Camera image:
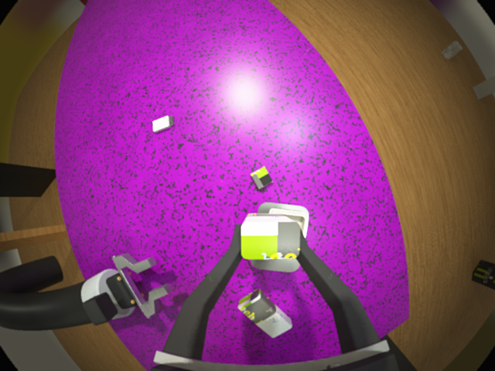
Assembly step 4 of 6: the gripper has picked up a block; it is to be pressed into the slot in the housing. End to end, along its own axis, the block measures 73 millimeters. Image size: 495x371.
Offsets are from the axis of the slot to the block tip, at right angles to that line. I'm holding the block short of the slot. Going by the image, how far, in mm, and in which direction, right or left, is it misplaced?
26.5 mm, left

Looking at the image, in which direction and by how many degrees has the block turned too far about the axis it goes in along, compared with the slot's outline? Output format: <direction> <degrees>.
counterclockwise 7

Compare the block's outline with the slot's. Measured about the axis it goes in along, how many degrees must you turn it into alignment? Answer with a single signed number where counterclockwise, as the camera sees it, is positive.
-7 degrees

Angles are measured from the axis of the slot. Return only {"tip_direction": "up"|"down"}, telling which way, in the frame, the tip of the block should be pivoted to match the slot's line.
{"tip_direction": "up"}

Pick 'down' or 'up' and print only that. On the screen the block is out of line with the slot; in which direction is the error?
up

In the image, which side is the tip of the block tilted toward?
Left
